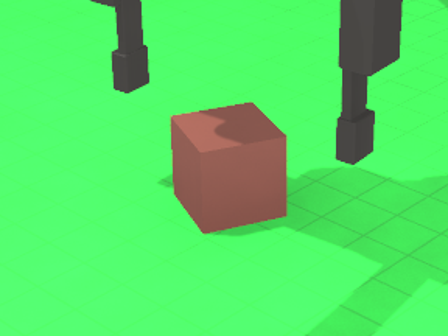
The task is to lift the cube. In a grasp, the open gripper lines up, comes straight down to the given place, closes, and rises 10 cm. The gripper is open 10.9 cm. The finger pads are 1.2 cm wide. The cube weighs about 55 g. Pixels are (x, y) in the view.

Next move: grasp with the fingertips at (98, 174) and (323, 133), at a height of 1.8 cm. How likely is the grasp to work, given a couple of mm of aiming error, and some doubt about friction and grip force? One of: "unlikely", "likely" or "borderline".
likely
